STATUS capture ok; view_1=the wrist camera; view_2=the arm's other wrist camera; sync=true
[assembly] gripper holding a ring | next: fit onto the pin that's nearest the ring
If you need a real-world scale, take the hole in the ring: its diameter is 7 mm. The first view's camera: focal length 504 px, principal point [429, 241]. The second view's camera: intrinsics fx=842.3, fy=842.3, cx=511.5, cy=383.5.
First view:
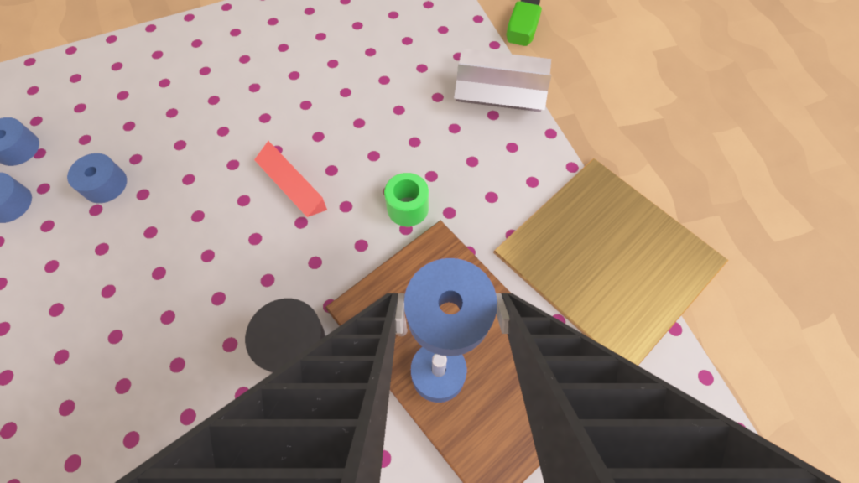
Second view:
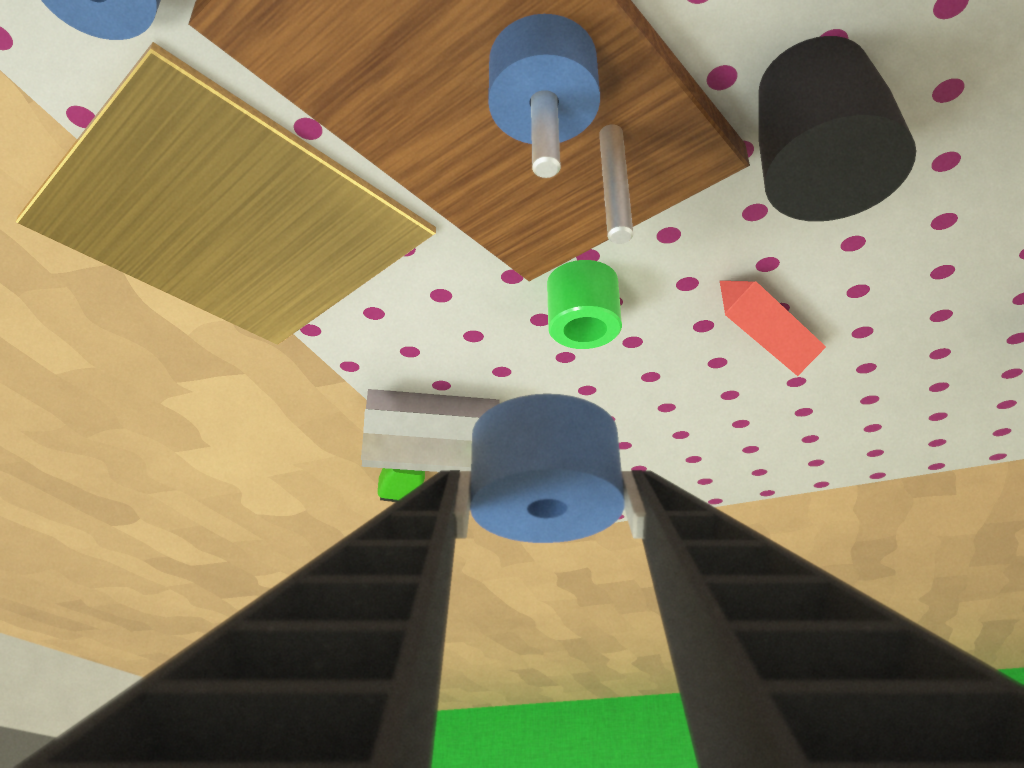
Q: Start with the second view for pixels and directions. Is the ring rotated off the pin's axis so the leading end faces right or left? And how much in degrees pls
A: left, 0.6 degrees
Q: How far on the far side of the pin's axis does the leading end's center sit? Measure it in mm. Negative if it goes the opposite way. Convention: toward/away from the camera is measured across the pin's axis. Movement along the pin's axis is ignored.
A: 0.1
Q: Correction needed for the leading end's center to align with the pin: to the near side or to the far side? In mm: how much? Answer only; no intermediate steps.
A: near side, 0.1 mm
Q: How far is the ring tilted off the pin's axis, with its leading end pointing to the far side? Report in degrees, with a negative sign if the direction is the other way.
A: 5.0
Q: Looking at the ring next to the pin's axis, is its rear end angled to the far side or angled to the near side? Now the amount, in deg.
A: near side, 5.0 degrees
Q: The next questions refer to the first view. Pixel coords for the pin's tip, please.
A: [439, 359]
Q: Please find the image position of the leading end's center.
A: [449, 313]
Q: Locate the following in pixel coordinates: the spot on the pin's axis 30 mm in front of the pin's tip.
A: [440, 342]
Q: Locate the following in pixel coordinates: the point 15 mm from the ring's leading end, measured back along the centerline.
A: [450, 302]
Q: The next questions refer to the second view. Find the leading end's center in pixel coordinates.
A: [544, 435]
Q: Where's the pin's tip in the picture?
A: [546, 169]
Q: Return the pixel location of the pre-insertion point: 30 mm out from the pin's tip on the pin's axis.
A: [550, 274]
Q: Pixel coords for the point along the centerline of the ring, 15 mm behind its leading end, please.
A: [547, 508]
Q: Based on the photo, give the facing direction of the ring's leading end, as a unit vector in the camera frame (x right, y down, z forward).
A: [-0.01, -0.80, 0.60]
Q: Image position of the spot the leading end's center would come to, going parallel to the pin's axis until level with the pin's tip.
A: [537, 170]
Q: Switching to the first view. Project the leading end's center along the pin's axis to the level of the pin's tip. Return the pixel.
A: [444, 358]
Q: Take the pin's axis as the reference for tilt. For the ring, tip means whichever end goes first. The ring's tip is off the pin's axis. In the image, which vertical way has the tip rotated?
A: Up
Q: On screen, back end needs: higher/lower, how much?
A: Higher, 5.0°
